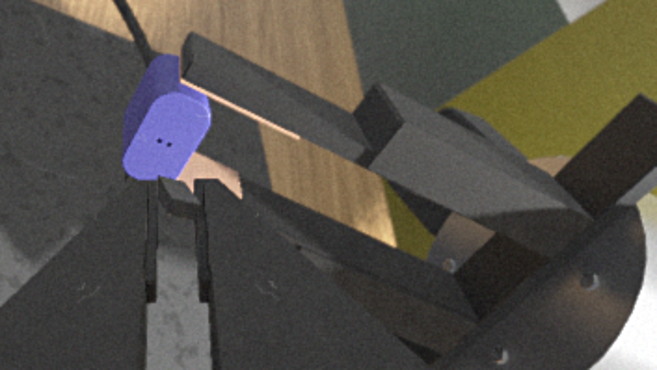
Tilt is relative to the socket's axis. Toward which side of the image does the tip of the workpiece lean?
Left
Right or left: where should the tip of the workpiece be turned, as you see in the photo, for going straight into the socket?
right
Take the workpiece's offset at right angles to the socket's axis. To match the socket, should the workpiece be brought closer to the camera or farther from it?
Closer
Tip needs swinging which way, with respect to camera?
Toward the camera.
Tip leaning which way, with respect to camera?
Away from the camera.
